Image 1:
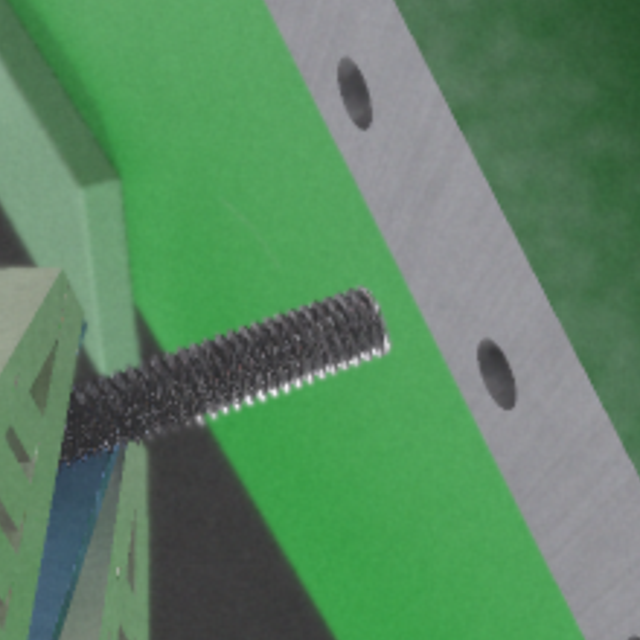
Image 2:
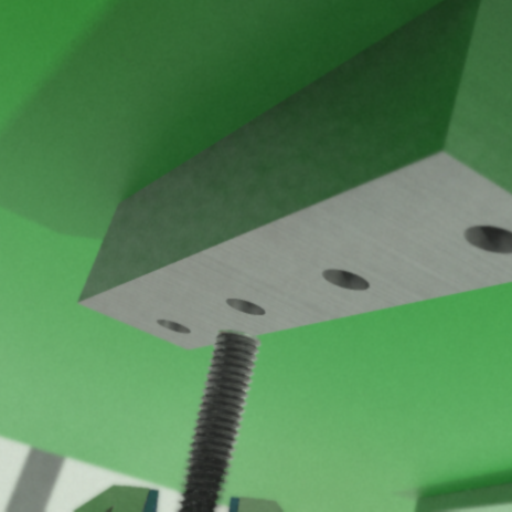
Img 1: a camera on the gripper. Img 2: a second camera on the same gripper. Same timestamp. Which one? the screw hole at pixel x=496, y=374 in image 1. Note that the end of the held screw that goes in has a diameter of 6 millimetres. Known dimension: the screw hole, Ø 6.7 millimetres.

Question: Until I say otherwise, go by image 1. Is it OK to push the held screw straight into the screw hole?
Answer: No. Tilt the held screw's back end 5 degrees to the near side, pivoting on its tip. Move the held screw 0.0075 m toward the bottom of the picture and 0.0083 m to the far side. Then push it straight in.
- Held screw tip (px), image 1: (375, 319)
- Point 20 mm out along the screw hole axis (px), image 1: (280, 452)
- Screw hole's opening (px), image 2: (345, 279)
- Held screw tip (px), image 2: (239, 335)
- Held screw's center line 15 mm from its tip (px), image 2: (211, 454)
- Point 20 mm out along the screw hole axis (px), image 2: (304, 424)
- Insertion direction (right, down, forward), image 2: [0.25, -0.88, 0.41]
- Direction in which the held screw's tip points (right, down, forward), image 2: [0.19, -0.91, 0.36]
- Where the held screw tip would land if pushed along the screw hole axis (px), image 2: (266, 254)
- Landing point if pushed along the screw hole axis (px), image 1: (504, 277)
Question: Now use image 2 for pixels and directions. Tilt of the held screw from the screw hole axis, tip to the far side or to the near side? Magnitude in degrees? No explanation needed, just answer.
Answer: 3 degrees to the near side
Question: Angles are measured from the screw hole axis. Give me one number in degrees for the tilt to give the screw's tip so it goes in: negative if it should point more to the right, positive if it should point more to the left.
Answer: -5°
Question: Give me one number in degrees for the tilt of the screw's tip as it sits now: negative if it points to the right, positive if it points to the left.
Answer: +5°
